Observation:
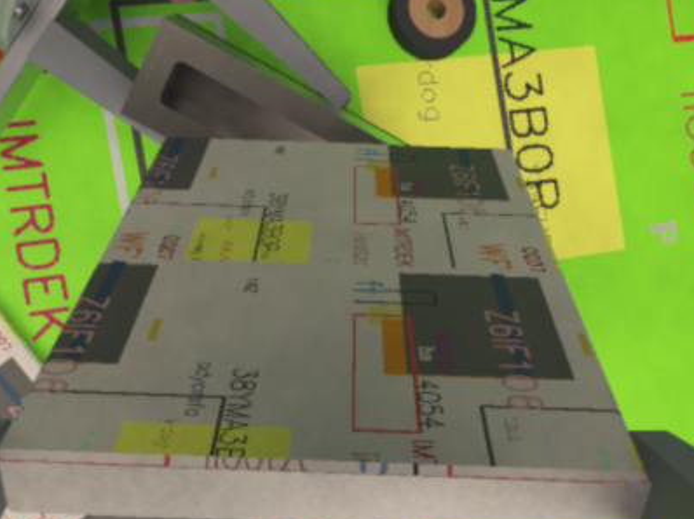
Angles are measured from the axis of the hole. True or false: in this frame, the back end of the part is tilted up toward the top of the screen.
False

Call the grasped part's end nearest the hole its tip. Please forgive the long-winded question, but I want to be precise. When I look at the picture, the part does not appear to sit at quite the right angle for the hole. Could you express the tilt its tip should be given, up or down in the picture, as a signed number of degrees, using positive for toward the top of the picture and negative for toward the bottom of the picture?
-10°

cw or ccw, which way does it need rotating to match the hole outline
cw

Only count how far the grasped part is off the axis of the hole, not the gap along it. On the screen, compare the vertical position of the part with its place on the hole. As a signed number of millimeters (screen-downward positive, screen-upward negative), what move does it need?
+2 mm

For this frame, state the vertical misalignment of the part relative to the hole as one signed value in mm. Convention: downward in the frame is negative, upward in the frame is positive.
+2 mm

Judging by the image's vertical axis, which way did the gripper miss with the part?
Up

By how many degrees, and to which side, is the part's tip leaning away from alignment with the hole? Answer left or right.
5 degrees, right

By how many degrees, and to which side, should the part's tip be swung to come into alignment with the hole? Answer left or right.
5 degrees, left

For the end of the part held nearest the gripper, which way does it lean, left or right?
left

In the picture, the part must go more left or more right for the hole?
More left
